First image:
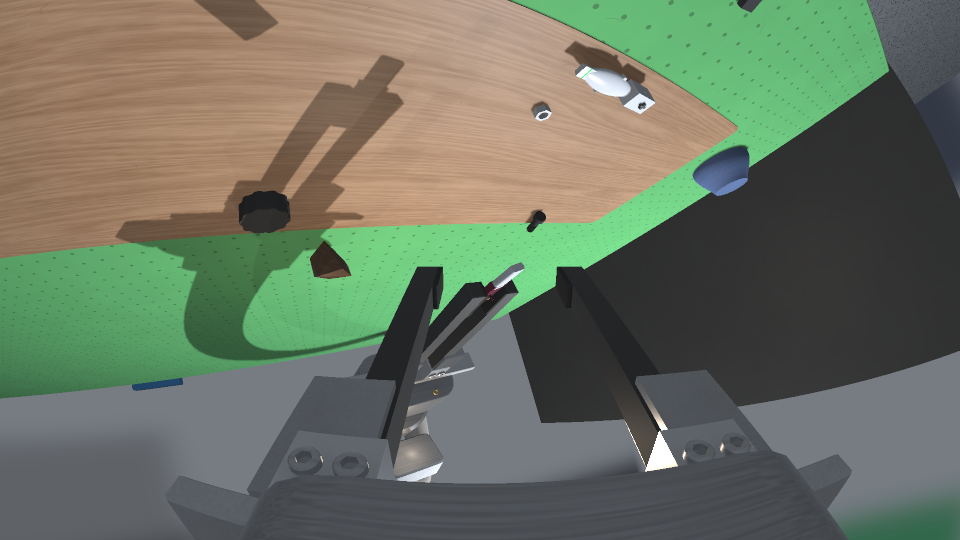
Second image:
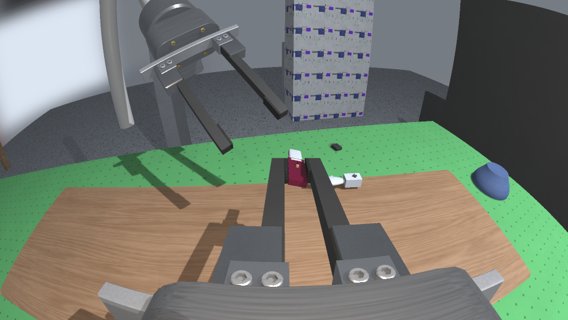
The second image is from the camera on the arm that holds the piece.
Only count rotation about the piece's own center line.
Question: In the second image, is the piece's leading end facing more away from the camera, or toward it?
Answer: Away
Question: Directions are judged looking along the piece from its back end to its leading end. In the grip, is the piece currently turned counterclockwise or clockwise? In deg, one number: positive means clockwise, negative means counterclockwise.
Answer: 12
